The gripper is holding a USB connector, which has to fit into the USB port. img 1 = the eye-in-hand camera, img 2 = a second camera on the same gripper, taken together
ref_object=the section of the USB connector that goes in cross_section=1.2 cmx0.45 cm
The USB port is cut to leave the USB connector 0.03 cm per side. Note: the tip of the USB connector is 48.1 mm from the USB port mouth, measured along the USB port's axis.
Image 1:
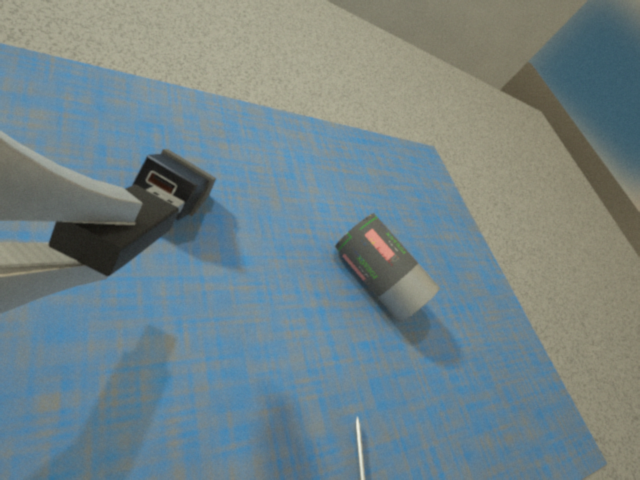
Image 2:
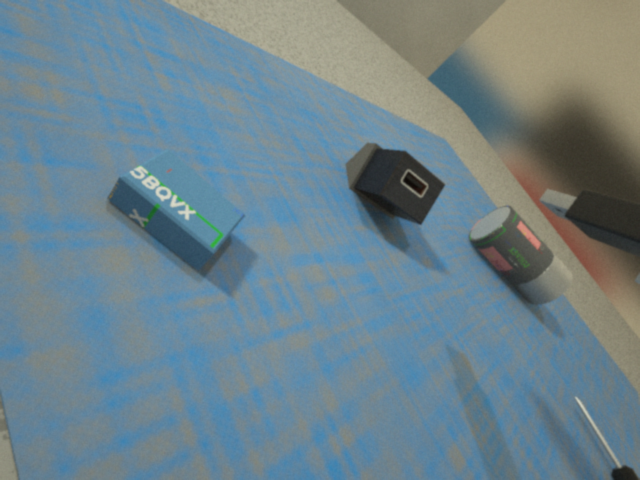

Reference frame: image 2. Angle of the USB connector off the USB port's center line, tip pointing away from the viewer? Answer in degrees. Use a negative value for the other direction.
4

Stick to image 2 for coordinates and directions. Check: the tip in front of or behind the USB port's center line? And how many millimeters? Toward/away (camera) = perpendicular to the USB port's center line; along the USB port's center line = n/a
behind, 19 mm

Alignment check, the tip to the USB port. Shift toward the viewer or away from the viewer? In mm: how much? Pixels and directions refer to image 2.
toward, 19 mm

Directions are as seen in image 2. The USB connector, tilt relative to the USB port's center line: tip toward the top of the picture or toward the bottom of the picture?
up

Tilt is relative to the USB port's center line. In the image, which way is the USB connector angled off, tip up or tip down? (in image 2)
Tip up
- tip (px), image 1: (167, 198)
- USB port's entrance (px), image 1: (161, 183)
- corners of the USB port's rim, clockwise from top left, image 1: (151, 171), (175, 185), (170, 194), (147, 180)
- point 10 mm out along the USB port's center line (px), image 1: (153, 185)
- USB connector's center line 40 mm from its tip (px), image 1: (104, 235)
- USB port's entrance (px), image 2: (414, 183)
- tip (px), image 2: (552, 202)
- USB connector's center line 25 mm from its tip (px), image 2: (629, 228)
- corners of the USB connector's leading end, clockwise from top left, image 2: (546, 188), (565, 205), (557, 216), (538, 200)
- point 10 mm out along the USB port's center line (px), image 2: (430, 186)
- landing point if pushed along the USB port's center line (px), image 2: (450, 183)
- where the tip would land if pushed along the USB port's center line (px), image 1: (201, 184)
